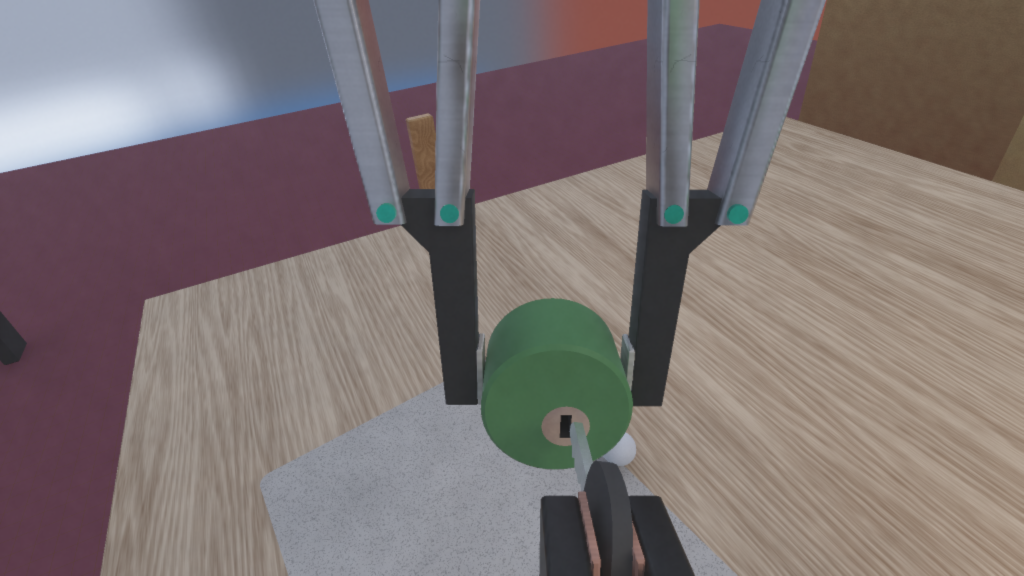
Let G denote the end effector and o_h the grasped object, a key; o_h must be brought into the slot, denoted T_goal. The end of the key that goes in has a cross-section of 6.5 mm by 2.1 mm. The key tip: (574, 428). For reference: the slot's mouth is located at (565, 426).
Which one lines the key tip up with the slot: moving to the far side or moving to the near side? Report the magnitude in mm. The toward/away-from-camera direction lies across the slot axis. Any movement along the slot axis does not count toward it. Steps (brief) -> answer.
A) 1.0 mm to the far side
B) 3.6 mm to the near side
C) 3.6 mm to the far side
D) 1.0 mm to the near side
Tip at (574, 428), slot at (565, 426)
Gap along the axis ≈ 5.7 mm
Pushed straight in, it lands at (572, 414)
Its miss has a component of 11.5 px to the near side
Scale that way ≈ 3.16 px/mm
Offset = 11.5 / 3.16 = 3.6 mm
=> C
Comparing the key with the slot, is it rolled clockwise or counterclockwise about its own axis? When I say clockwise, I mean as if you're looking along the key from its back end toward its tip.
clockwise
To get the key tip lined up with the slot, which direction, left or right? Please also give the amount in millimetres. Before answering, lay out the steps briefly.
Tip at (574, 428), slot at (565, 426)
Gap along the axis ≈ 5.7 mm
Pushed straight in, it lands at (572, 414)
Its miss has a component of 8.5 px right
Scale that way ≈ 3.87 px/mm
Offset = 8.5 / 3.87 = 2.2 mm
=> 2.2 mm left
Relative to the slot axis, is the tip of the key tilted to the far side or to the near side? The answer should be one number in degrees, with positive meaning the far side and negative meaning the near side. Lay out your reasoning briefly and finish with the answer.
If it were straight, the key would be seen about 38° from end-on
It's seen about 30° from end-on
Its back end leans 38 - 30 = 8° to the near side, so its tip points to the far side
=> 8
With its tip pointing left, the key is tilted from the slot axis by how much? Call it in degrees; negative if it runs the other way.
2
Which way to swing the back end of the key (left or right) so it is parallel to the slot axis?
left
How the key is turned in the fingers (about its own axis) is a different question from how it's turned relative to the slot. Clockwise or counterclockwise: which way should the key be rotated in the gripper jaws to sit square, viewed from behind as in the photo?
Counterclockwise
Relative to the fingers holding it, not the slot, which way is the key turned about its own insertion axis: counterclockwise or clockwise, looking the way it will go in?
Clockwise
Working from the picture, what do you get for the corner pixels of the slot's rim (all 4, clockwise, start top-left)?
(560, 414), (571, 415), (570, 437), (559, 437)
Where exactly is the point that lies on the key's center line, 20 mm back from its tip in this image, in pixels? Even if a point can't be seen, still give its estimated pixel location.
(585, 475)
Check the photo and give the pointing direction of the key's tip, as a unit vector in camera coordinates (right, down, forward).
[0.00, -0.25, 0.97]
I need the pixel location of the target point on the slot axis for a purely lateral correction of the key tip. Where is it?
(567, 440)
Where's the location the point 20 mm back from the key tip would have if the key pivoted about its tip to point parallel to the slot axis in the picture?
(583, 488)
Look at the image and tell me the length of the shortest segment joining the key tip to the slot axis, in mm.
4.2
